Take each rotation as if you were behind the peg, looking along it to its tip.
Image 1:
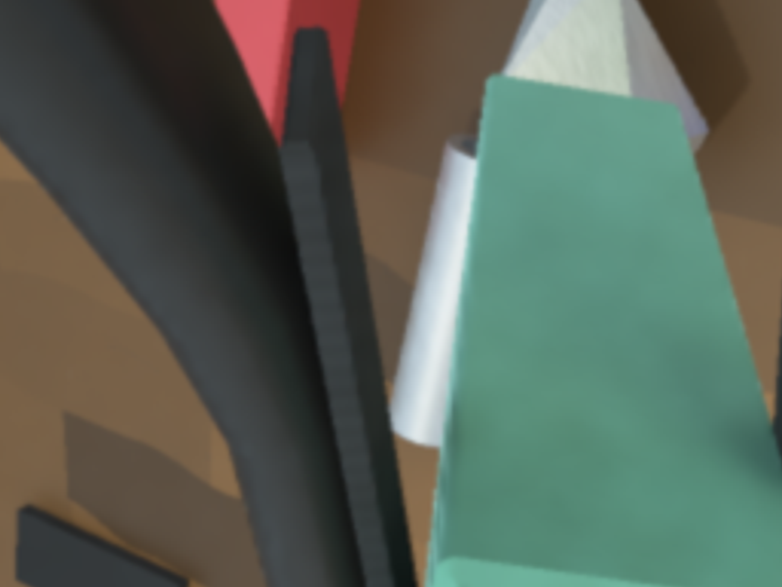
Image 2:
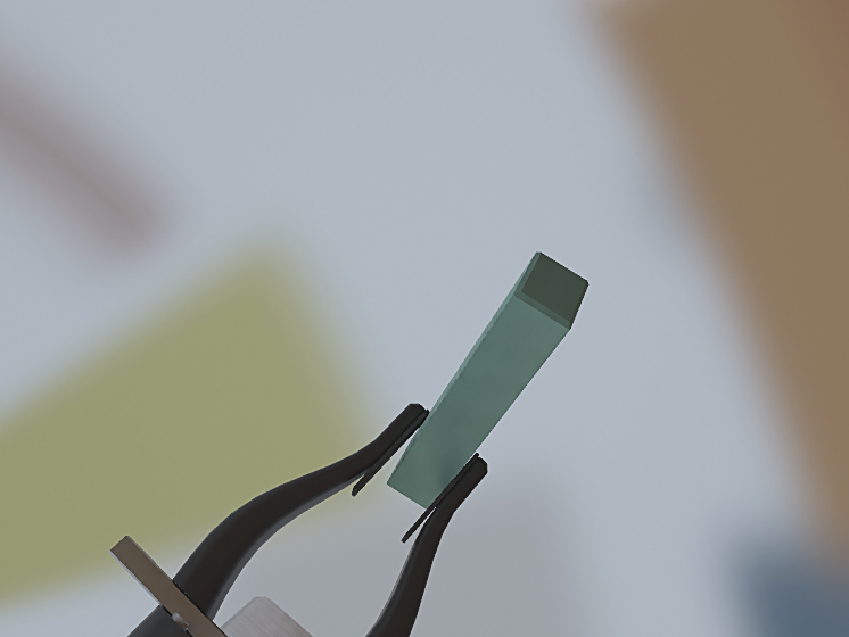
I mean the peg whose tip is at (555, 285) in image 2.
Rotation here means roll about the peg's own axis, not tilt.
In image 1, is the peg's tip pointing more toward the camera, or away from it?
Away
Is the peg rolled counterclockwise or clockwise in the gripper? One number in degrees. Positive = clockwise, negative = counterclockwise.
12
